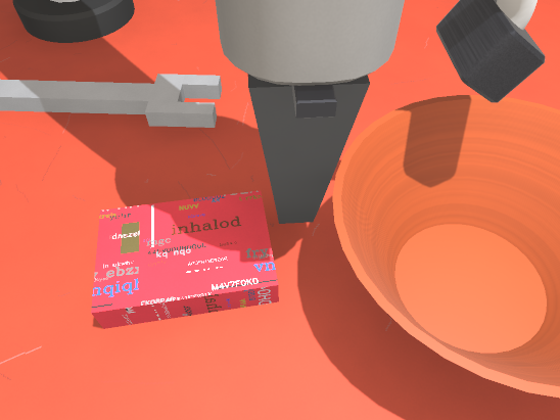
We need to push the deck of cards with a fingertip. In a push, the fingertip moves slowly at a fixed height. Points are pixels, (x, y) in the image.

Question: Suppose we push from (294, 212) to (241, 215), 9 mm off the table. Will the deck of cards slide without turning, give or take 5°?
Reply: No
